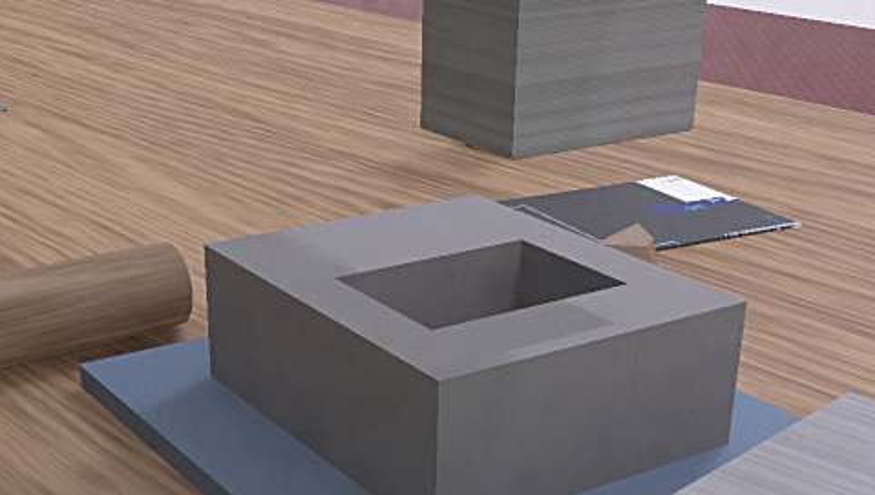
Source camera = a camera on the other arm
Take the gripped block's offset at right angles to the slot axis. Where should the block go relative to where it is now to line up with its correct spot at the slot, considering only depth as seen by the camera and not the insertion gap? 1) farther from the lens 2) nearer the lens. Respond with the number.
1

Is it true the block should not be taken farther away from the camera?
No

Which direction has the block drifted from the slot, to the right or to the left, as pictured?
It has drifted to the right.

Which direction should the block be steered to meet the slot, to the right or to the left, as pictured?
It should be steered to the left.

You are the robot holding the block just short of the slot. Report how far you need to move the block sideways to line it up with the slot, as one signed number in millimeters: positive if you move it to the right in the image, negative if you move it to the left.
-11 mm
